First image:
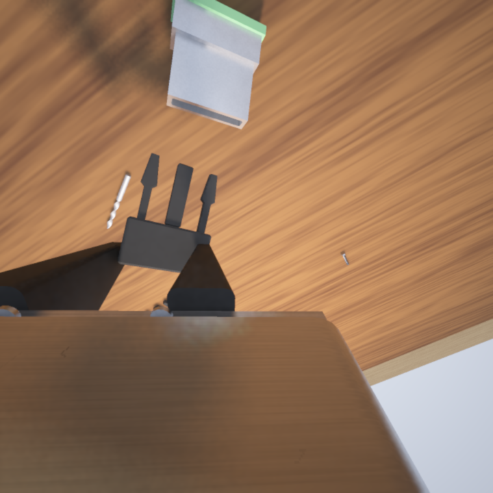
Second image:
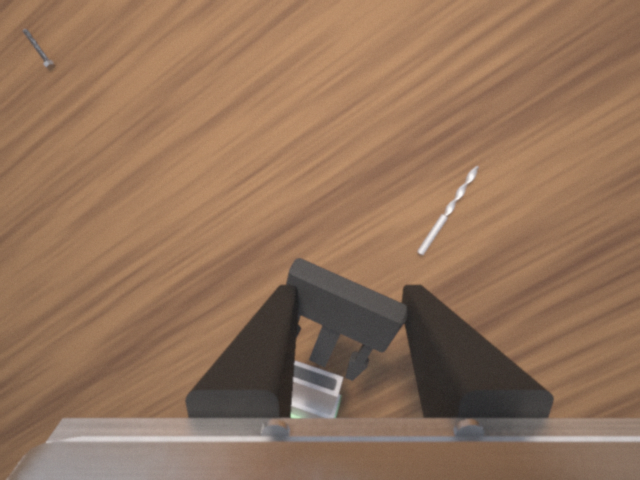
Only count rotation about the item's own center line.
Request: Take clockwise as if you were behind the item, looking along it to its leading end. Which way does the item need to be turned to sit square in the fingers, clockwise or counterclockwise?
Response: counterclockwise

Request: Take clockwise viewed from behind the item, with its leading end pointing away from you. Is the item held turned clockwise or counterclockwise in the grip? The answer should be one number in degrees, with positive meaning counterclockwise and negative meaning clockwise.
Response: -22
